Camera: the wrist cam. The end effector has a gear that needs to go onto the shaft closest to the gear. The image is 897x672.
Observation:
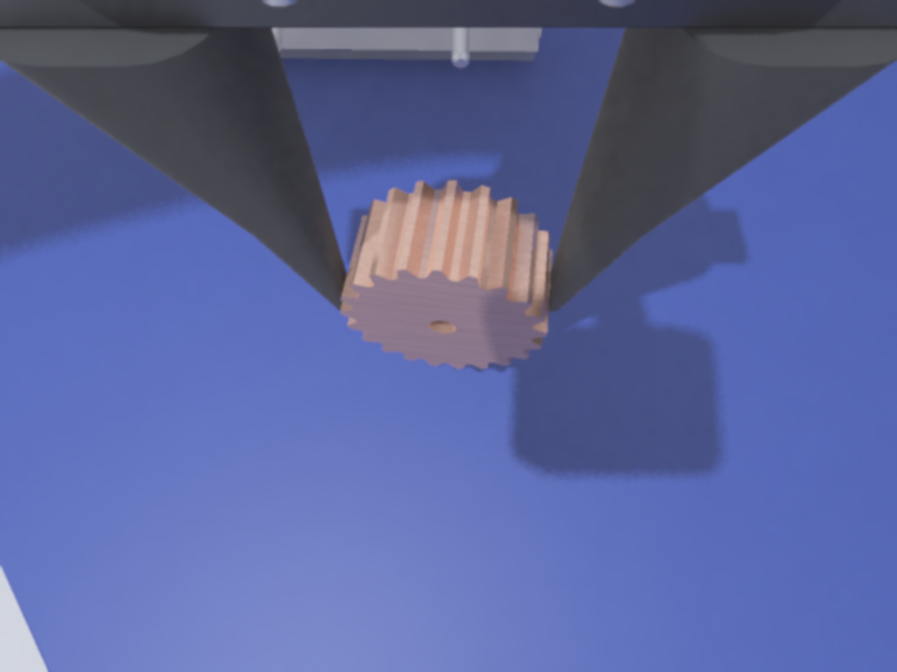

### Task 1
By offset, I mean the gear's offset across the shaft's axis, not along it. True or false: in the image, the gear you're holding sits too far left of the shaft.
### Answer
True
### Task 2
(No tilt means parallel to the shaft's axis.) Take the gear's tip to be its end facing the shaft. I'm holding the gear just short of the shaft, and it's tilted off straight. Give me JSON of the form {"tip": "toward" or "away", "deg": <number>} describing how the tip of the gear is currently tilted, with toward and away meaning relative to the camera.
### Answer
{"tip": "away", "deg": 3.6}
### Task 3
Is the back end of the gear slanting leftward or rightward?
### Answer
It slants leftward.
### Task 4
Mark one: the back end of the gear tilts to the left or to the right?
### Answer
left
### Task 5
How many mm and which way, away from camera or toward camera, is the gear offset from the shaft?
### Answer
2.5 mm away from the camera.
